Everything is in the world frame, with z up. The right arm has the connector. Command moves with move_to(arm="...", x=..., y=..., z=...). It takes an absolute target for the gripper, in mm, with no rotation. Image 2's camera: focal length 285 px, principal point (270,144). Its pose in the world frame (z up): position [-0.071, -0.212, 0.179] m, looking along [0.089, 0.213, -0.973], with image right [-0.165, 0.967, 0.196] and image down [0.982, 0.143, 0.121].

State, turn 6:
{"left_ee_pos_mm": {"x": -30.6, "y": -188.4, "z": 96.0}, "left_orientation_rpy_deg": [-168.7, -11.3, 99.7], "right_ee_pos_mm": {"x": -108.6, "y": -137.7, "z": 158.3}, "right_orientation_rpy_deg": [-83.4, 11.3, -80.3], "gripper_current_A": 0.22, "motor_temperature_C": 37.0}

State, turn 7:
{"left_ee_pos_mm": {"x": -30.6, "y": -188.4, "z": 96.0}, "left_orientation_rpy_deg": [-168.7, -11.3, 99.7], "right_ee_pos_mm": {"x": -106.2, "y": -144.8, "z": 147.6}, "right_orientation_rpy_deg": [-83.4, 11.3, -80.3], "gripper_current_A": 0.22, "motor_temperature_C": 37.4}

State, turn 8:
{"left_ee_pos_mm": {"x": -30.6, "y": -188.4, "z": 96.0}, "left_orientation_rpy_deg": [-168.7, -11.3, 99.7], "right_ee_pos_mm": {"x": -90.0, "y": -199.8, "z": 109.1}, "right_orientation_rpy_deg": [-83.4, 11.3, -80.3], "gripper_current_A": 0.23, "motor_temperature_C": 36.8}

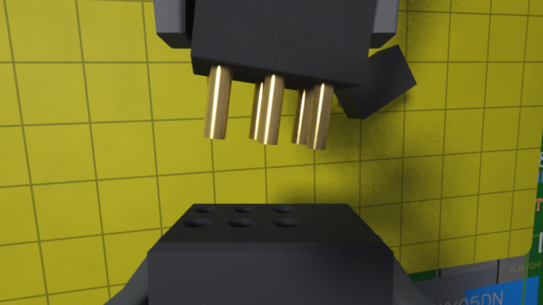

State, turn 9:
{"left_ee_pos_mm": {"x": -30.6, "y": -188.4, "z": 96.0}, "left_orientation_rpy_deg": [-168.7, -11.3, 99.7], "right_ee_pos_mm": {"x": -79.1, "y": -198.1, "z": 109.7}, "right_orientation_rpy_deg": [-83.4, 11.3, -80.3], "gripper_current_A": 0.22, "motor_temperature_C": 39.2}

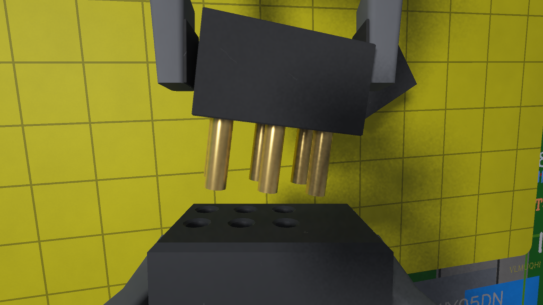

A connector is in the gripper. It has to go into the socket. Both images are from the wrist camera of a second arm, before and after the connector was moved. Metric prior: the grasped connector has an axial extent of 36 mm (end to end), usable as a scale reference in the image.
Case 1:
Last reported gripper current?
0.22 A
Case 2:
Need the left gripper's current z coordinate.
96.0 mm
